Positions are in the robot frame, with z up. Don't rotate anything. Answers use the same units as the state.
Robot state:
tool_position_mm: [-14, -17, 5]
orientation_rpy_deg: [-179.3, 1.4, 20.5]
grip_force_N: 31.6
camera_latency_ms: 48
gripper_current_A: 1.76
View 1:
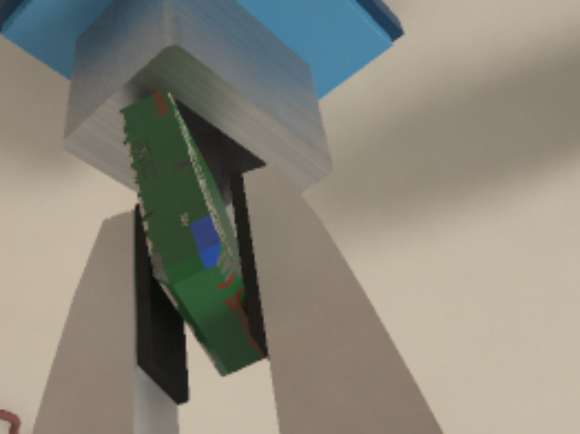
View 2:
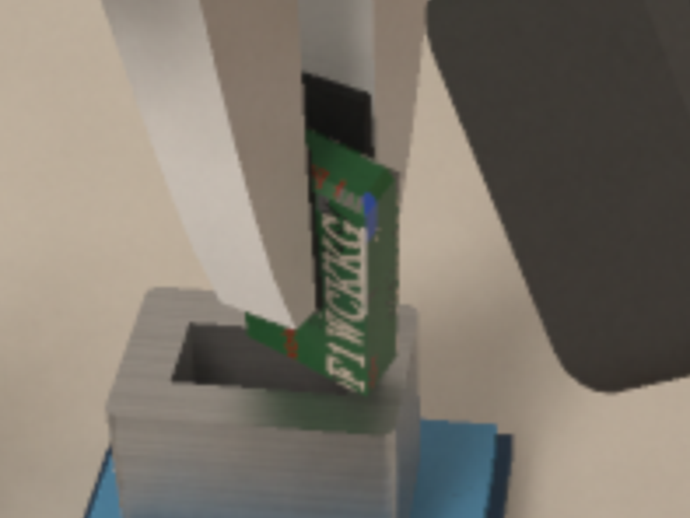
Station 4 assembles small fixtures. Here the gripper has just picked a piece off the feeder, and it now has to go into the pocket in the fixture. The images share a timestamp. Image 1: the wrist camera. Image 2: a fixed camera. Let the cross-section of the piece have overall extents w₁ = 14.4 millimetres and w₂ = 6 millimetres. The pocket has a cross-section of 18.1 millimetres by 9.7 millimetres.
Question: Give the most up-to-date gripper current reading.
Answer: 1.76 A
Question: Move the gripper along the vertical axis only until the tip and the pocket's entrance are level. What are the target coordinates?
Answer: [-14, -17, 3]
